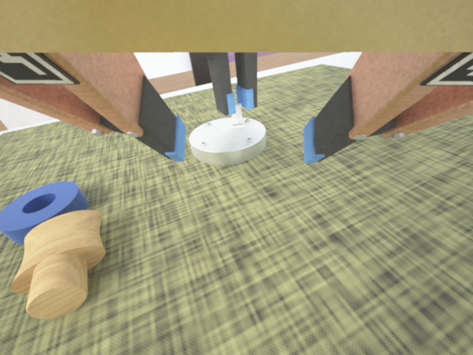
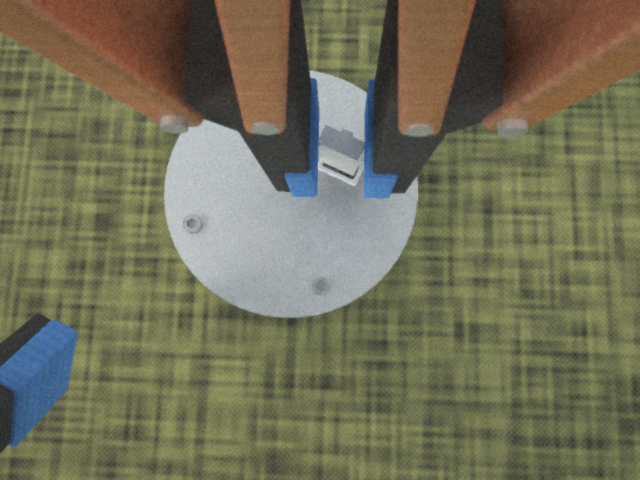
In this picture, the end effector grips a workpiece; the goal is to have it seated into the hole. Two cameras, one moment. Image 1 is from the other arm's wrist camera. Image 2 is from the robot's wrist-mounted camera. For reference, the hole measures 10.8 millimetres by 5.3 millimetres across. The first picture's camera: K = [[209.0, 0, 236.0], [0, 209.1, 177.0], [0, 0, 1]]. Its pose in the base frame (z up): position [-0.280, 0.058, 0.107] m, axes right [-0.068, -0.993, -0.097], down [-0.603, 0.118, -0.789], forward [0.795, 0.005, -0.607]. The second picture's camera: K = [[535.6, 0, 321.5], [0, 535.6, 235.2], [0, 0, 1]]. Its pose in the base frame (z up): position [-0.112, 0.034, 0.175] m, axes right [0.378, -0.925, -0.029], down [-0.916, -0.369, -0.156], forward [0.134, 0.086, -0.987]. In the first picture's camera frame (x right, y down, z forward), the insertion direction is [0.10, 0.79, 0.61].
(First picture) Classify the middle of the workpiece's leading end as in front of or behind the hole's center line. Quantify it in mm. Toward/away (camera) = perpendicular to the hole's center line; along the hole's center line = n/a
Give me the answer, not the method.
0.0 mm

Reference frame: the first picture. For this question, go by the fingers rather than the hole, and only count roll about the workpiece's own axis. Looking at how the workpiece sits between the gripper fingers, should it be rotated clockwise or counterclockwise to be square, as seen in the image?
Counterclockwise

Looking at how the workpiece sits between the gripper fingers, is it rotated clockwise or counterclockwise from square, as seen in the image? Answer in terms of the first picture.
Clockwise

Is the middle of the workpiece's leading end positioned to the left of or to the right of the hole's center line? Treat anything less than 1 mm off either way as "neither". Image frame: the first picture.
neither

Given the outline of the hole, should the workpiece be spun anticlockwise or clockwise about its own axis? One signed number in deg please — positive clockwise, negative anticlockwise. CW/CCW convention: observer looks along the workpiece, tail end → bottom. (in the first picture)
0
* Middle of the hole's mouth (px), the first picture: x=237, y=124
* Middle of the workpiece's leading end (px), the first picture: x=237, y=121
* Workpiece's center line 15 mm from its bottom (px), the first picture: x=236, y=107
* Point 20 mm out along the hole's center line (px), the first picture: x=235, y=106
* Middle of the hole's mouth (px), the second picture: x=341, y=165
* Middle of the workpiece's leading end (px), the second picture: x=341, y=161
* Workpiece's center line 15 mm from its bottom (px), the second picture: x=341, y=145
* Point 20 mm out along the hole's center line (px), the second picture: x=341, y=144
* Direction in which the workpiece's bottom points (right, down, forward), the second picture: [0.03, 0.16, 0.99]
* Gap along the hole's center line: 3.6 mm
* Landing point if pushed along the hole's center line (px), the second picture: x=341, y=165
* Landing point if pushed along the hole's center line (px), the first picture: x=237, y=124

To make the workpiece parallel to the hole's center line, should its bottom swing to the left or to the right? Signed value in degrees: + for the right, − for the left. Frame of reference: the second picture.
0

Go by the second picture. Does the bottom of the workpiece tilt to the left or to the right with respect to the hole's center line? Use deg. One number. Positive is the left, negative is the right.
0
